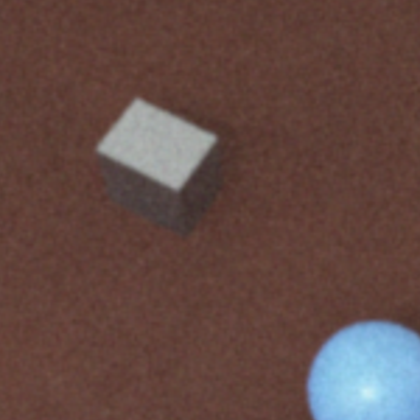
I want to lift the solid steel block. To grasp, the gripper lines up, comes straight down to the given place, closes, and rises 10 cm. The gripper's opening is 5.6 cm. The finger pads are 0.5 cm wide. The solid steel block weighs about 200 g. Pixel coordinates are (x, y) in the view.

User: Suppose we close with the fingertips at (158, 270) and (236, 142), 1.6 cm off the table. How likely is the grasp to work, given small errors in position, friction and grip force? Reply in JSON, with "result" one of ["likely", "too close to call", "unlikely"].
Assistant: {"result": "too close to call"}
